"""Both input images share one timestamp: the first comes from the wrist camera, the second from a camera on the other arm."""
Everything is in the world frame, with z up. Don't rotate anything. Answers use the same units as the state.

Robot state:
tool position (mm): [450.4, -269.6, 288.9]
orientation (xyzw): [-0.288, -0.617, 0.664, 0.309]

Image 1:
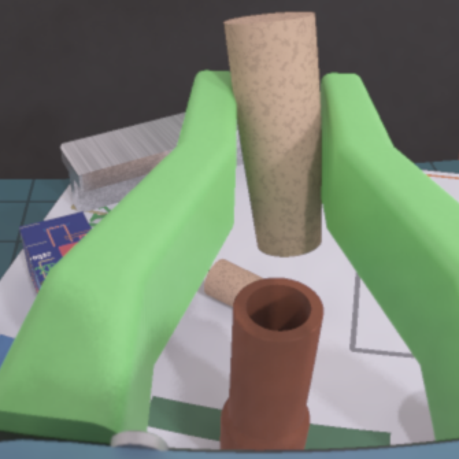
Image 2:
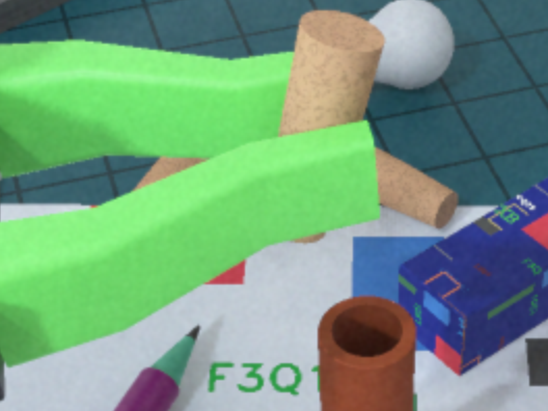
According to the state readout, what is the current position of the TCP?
[450.4, -269.6, 288.9]
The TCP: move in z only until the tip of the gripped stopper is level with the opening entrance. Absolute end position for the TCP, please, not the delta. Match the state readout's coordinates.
[450.4, -269.6, 253.9]
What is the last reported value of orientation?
[-0.288, -0.617, 0.664, 0.309]
